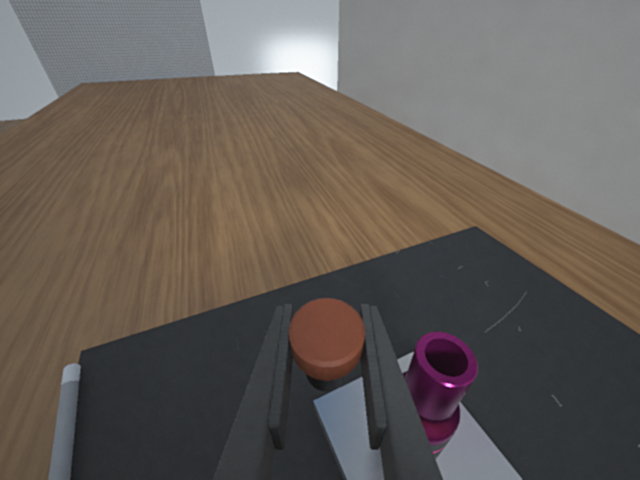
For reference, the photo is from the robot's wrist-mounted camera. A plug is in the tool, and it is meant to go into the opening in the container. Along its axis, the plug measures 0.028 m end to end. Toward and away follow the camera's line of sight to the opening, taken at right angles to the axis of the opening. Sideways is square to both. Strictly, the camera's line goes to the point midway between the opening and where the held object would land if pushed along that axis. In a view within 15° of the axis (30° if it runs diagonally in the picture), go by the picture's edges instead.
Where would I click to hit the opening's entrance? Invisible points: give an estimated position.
(446, 356)
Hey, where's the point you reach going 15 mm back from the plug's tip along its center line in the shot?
(326, 349)
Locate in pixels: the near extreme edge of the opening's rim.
(444, 375)
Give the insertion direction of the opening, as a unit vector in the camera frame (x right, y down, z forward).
[0.00, 0.79, 0.62]
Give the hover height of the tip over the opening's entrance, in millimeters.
4
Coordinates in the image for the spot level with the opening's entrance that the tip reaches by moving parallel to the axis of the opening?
(326, 374)
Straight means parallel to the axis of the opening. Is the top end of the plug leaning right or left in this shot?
Right.
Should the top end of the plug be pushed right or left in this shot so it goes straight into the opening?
Left.
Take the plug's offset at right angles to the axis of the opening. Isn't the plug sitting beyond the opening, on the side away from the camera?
No
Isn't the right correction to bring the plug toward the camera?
No
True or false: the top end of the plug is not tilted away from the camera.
True
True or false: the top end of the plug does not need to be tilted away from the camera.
False
